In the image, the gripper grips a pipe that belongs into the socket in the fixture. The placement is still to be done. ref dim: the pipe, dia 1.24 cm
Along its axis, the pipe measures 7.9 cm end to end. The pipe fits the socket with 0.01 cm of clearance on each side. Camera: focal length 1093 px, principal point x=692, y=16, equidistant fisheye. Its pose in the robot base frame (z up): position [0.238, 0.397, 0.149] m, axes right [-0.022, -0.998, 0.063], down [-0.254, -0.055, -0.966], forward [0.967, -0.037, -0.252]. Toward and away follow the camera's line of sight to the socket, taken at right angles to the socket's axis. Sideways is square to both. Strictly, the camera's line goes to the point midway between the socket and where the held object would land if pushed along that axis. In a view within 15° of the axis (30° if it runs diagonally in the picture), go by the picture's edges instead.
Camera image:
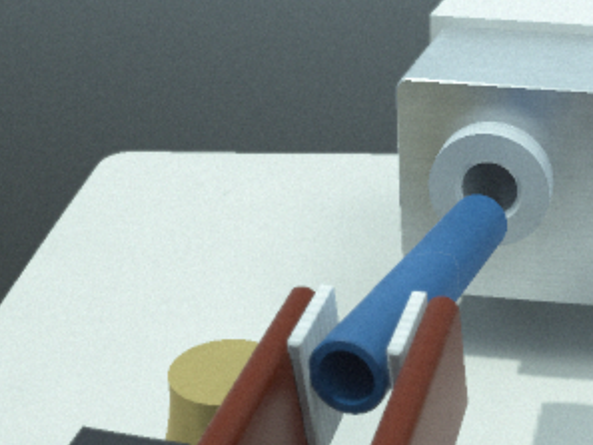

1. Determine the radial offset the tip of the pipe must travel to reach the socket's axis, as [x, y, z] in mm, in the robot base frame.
[0.0, 0.0, 2.2]

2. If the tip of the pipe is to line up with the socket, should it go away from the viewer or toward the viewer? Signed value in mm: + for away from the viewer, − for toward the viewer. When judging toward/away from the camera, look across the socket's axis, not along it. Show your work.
Leading end at x=479, y=222, socket at x=488, y=191
Gap along the axis ≈ 11.5 mm
Pushed straight in, it lands at x=488, y=200
Its miss has a component of 8.5 px away from the viewer
Scale that way ≈ 4.04 px/mm
Offset = 8.5 / 4.04 = 2.1 mm
Answer: -2.1

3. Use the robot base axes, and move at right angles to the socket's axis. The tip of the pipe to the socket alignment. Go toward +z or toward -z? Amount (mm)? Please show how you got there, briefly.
Move to the right ≈ -0.8 mm, along [-0.02, -0.93, -0.36]
Move away from the viewer ≈ -2.1 mm, along [0.01, 0.36, -0.93]
z: -0.8 × -0.36 + -2.1 × -0.93 = 2.2 mm
Answer: +z, 2.2 mm

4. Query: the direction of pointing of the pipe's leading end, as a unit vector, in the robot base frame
[0.99, -0.09, -0.14]

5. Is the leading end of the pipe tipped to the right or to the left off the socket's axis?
right

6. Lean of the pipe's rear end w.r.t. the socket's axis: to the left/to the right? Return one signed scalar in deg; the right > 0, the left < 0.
-7

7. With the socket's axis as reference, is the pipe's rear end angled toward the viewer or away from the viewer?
toward

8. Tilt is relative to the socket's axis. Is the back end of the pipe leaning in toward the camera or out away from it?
toward

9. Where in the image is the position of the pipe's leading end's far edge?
x=468, y=247

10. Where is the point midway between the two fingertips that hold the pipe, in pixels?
x=380, y=346

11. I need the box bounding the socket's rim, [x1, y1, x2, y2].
[460, 164, 516, 217]

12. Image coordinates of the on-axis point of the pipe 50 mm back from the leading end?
x=406, y=306

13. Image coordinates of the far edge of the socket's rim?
x=478, y=214

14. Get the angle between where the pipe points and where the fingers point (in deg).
11°

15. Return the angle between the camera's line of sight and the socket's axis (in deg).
26°

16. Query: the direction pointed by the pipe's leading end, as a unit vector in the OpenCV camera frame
[0.06, -0.11, 0.99]

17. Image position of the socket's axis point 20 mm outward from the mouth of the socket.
x=471, y=230

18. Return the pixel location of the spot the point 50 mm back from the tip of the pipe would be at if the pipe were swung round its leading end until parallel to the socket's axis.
x=427, y=346
